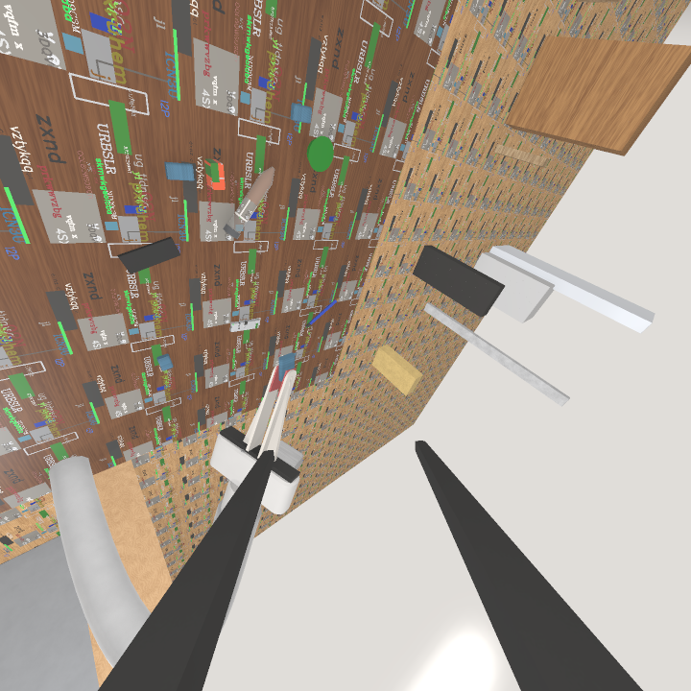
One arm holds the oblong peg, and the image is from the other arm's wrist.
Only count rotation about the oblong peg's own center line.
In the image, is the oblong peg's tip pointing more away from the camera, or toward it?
toward

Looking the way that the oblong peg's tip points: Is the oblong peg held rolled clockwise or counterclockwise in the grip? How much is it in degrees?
counterclockwise, 19 degrees

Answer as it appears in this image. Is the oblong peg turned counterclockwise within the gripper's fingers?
no

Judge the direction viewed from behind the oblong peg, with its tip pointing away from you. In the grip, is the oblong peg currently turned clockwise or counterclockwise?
counterclockwise
